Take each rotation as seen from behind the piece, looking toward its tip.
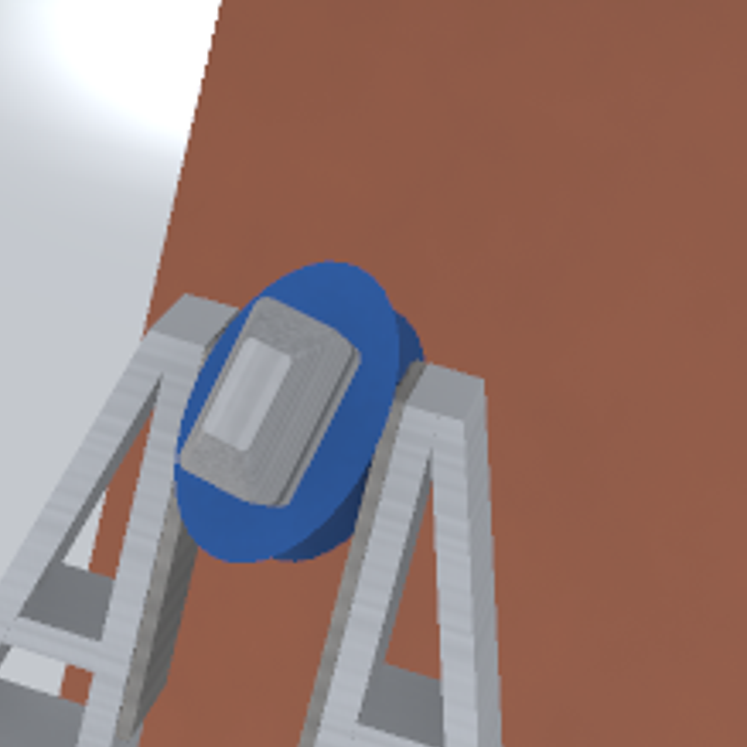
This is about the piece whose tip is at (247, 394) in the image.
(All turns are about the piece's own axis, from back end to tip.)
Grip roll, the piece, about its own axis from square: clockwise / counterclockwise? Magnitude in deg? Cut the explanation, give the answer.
10.3° counterclockwise
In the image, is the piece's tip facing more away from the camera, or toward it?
Toward
